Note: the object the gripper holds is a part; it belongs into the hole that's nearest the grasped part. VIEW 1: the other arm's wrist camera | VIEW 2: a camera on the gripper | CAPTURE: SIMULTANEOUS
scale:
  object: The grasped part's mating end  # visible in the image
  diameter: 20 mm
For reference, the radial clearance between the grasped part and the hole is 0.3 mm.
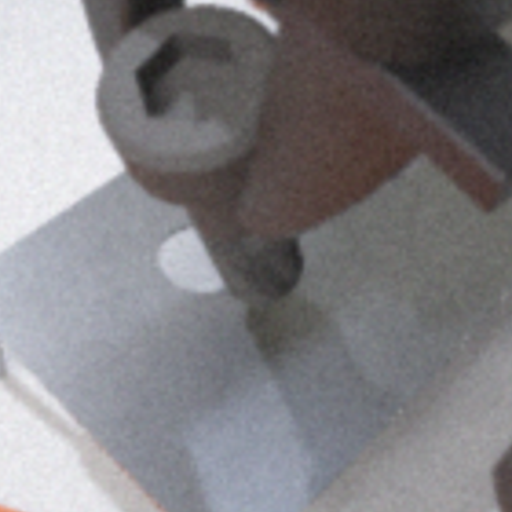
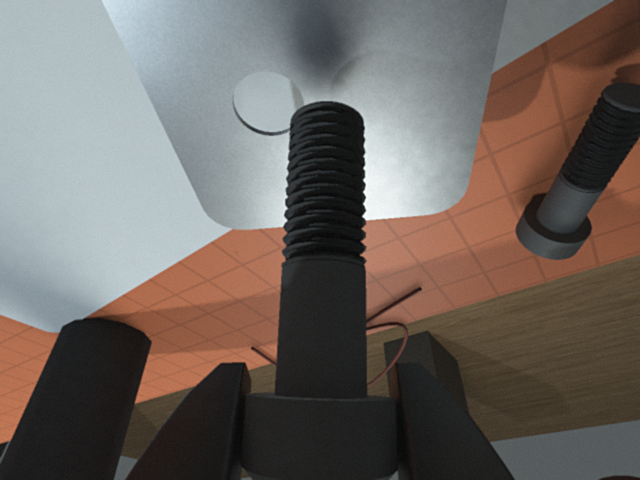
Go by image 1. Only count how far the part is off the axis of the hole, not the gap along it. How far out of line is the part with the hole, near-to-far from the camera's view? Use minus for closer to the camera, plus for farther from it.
-8 mm

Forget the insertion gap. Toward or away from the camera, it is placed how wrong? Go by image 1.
Too much toward the camera

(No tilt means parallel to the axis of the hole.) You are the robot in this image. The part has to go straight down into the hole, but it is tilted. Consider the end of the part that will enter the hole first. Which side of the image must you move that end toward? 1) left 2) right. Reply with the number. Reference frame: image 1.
1

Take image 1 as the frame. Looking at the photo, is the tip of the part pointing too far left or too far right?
It's pointing too far right.

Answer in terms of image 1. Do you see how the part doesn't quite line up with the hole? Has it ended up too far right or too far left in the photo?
It's ended up too far right.

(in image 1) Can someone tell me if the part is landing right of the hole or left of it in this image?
It's landing right of it.

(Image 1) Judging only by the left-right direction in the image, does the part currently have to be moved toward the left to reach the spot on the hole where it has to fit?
Yes

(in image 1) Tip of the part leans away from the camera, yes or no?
Yes

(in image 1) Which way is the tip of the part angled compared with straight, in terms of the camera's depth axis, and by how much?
Away from the camera, 16°
